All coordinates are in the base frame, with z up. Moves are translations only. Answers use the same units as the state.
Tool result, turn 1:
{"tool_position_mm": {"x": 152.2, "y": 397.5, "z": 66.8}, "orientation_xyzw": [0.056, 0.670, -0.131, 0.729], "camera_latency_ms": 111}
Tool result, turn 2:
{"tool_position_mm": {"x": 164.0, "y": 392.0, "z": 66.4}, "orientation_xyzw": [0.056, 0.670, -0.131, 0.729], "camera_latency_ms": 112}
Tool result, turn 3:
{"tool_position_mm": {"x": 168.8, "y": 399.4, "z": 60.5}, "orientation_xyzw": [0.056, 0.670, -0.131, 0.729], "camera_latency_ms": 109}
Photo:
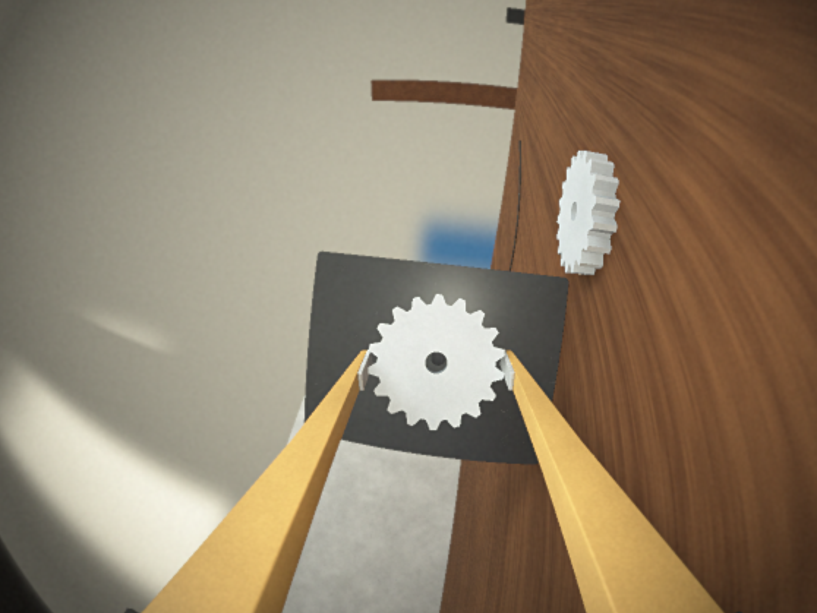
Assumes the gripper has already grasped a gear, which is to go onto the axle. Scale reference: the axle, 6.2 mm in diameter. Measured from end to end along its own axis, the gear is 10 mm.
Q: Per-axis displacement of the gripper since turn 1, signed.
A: {"x": 16.6, "y": 1.9, "z": -6.3}

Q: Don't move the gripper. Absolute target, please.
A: {"x": 168.8, "y": 399.4, "z": 60.5}
